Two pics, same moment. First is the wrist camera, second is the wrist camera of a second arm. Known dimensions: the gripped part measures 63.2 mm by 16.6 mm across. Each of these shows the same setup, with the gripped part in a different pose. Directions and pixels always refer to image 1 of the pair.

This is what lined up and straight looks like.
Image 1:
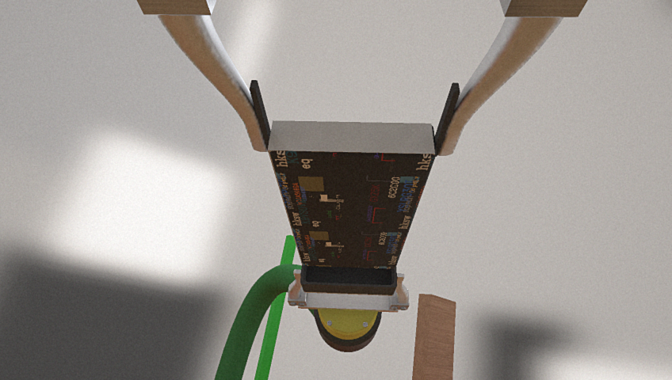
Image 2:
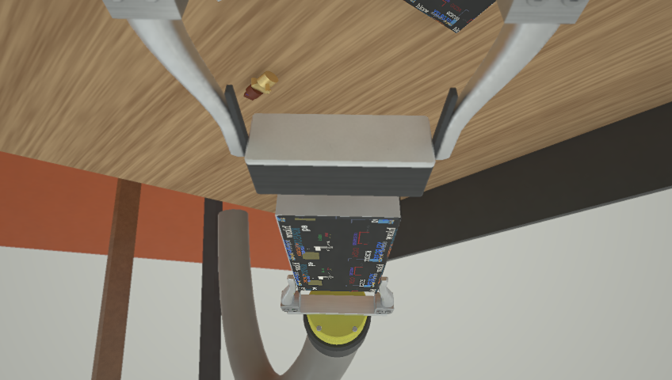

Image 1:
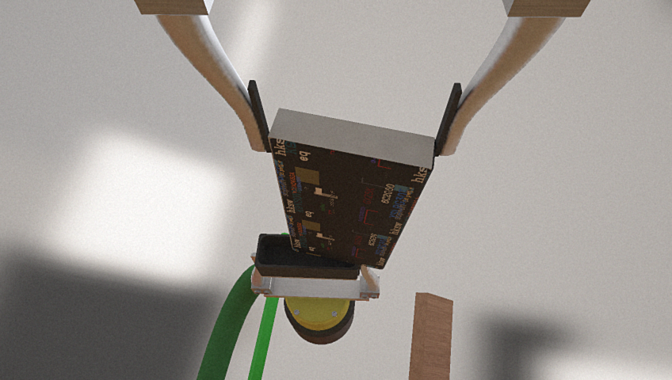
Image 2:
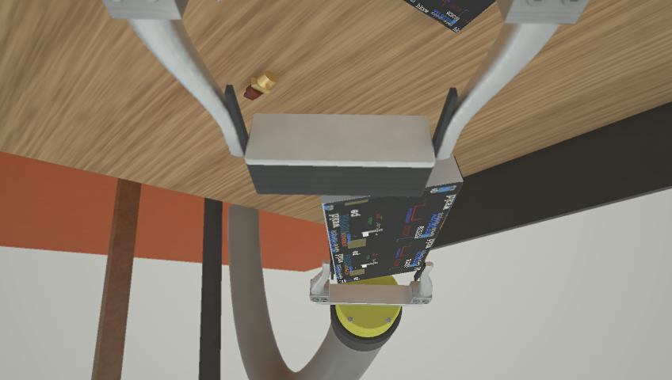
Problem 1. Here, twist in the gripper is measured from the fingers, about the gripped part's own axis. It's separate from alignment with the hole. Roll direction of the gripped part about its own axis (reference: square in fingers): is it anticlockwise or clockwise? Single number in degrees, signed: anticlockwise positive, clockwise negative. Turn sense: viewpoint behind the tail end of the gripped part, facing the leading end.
-10
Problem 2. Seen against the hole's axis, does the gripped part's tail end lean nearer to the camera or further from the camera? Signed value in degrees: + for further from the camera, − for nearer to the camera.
-3
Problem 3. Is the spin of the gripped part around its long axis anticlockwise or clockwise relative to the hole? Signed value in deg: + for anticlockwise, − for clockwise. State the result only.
-10
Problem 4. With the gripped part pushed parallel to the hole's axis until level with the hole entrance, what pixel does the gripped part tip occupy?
[340, 250]
